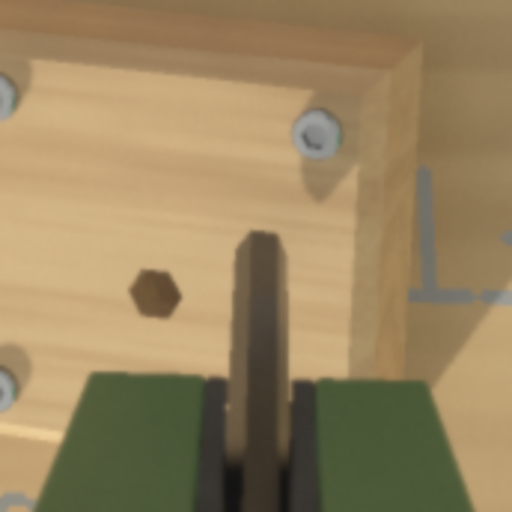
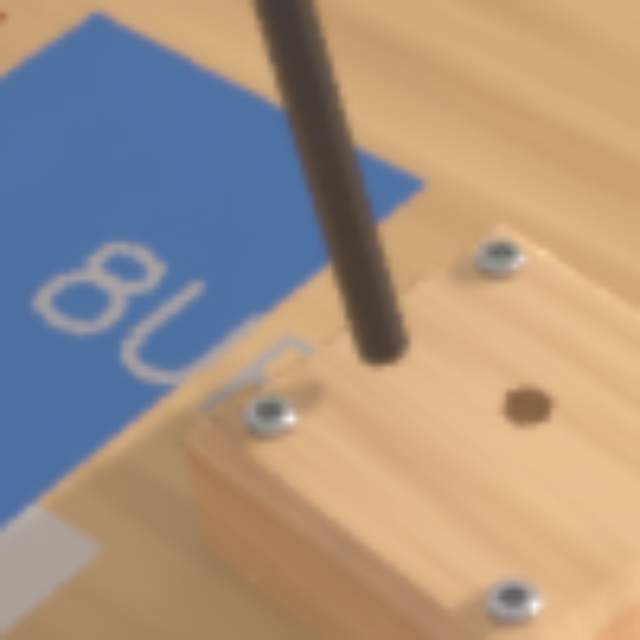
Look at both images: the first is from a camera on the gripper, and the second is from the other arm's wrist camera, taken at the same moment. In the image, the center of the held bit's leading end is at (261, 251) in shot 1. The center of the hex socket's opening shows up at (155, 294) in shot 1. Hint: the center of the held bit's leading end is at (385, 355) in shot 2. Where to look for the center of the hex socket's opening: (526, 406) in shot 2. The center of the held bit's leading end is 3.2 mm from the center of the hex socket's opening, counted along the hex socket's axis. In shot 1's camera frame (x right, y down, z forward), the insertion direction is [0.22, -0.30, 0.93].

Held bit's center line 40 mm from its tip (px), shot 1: (258, 446)
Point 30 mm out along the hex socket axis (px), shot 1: (27, 417)
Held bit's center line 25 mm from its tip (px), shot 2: (305, 78)
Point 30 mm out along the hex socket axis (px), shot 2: (518, 112)
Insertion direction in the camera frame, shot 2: [0.03, 0.58, 0.82]
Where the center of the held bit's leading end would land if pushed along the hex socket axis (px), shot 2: (388, 383)
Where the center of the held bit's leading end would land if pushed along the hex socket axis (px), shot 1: (271, 240)
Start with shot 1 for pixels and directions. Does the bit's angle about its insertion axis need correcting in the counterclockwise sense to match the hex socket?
Yes.
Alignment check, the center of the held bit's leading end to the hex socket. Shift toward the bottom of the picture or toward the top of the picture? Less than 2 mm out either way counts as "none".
Down
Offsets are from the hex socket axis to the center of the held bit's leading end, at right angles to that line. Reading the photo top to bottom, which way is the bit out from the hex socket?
Toward the top
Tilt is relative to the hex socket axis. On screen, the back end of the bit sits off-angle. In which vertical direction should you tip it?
Up
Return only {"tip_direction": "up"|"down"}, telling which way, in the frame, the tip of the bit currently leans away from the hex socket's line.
{"tip_direction": "up"}
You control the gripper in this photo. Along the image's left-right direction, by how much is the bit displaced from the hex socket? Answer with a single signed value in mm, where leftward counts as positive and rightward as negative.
-10.8 mm
